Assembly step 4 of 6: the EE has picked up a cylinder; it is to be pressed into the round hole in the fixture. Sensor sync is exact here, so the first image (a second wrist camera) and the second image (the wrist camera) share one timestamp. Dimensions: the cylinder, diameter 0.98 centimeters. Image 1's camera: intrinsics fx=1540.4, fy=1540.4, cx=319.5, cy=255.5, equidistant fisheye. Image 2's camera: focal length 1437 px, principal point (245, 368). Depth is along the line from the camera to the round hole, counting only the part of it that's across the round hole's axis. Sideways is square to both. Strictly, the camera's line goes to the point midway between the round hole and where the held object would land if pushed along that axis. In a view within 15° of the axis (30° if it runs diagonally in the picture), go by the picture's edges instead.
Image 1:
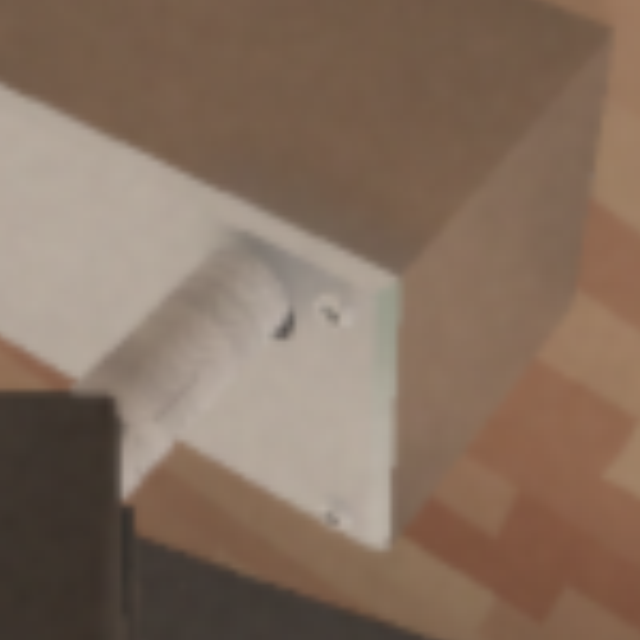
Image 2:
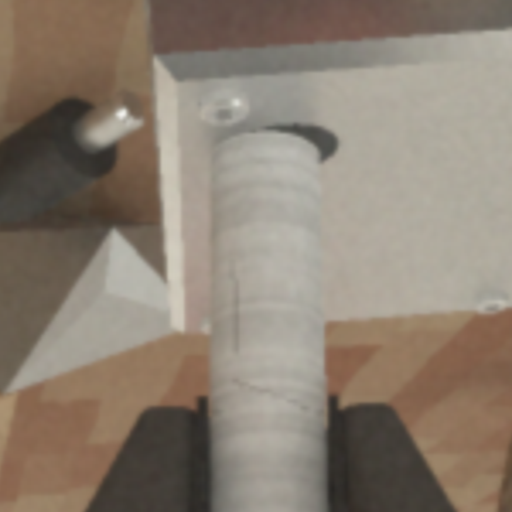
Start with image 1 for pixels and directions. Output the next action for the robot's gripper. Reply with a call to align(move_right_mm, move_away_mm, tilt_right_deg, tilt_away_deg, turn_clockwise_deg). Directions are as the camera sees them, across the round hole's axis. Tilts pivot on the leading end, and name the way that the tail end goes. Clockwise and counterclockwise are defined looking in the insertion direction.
align(1.1, 1.4, 0, 6, 0)
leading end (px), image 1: (243, 290)
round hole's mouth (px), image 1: (251, 300)
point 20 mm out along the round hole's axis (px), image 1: (119, 438)
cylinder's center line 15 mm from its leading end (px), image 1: (151, 387)
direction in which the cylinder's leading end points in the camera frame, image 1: [0.52, -0.56, 0.65]
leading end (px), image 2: (265, 159)
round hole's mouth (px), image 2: (283, 149)
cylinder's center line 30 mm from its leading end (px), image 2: (268, 481)
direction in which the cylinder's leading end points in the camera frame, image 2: [-0.01, -0.94, 0.35]
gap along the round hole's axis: 0.6 mm
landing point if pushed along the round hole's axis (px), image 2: (264, 152)
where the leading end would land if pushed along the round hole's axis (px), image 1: (247, 286)
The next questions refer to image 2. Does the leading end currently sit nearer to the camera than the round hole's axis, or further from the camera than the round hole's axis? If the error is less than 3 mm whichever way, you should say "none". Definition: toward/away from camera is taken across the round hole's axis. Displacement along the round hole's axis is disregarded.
none
